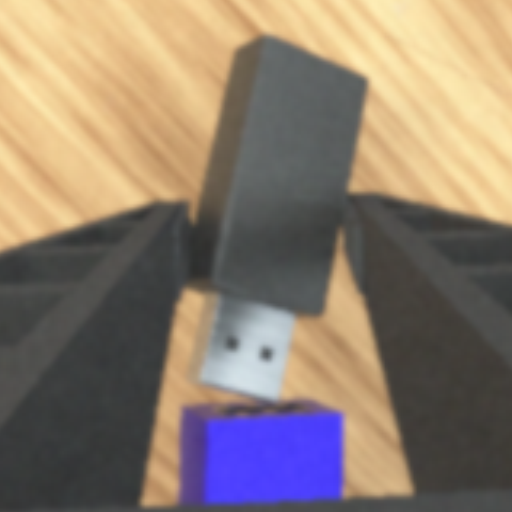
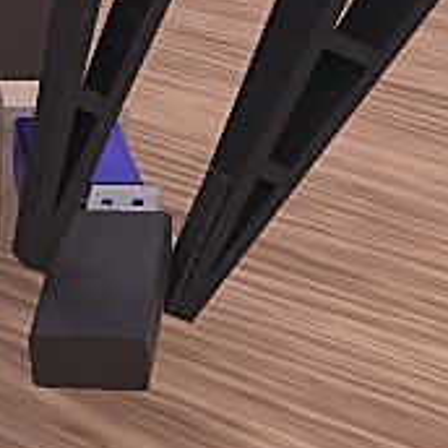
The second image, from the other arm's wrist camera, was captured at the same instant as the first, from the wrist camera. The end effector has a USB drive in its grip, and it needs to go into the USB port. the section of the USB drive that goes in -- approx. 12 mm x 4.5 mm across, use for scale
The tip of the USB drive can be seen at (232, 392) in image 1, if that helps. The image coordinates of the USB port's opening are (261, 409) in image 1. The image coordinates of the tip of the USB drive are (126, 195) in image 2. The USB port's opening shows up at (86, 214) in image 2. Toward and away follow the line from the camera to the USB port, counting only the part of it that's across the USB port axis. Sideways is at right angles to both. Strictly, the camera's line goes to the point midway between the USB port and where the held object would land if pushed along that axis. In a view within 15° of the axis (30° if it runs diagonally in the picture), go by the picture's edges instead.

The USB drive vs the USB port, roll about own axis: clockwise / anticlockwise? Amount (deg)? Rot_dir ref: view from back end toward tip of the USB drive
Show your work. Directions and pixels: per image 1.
Across its tip, its midline runs from (191, 381) to (270, 402)
Matched to the USB port, that would run from (189, 381) to (273, 402)
So it's rolled about 7° anticlockwise
=> 7° anticlockwise

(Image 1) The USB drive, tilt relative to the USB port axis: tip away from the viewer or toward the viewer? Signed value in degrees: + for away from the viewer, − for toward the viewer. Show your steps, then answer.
If it were straight, the USB drive would be seen about 81° from end-on
It's seen about 95° from end-on
Its back end leans 95 - 81 = 14° away from the viewer, so its tip points toward the viewer
=> -14

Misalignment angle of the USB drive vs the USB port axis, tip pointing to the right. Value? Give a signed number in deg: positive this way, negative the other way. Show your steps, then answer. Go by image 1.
Tip at (232, 392)
30 mm back along its center line: (278, 176)
If it were straight, that would be at (237, 162)
The difference has a component of 41.7 px to the right
At about 7.45 px/mm, that's 41.7 / 7.45 = 5.6 mm
Its back end leans asin(5.6 / 30) = 11° that way, so its tip points to the left
=> -11

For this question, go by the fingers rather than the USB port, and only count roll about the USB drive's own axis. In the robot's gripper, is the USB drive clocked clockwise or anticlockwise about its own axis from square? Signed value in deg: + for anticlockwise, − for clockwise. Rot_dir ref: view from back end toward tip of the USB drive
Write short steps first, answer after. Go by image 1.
Across its tip, its midline runs from (191, 381) to (270, 402)
Square in the fingers, that would run from (187, 382) to (277, 401)
So it's rolled about 31° anticlockwise
=> 31

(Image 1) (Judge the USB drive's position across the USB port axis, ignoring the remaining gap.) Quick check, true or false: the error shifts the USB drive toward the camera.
True

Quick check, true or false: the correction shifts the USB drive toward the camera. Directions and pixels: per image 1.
False

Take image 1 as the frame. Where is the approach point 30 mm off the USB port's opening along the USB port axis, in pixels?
(266, 190)

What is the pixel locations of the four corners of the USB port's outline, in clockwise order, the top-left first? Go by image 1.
(213, 408), (295, 403), (309, 409), (225, 414)

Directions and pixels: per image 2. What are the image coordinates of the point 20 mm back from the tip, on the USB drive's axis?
(112, 261)

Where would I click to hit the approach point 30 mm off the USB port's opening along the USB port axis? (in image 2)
(111, 293)

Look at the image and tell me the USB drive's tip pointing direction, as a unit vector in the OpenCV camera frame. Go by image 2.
[0.18, -0.66, 0.73]

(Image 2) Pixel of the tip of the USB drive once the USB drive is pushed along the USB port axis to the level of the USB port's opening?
(123, 187)

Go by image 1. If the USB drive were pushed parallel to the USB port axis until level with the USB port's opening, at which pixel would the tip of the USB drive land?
(231, 418)

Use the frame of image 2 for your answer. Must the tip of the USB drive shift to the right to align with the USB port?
No

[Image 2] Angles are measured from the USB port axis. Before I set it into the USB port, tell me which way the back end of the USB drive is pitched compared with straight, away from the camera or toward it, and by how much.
Away from the camera by 3°

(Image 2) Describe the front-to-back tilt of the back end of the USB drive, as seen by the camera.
Leaning away from the camera
